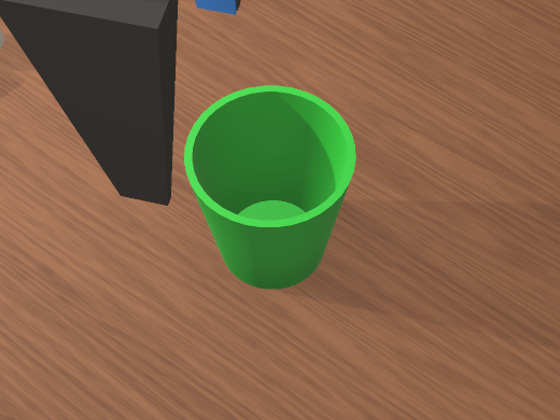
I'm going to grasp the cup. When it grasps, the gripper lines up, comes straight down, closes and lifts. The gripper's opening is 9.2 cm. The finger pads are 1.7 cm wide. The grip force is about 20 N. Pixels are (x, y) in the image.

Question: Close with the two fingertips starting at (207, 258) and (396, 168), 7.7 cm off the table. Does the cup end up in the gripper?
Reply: No
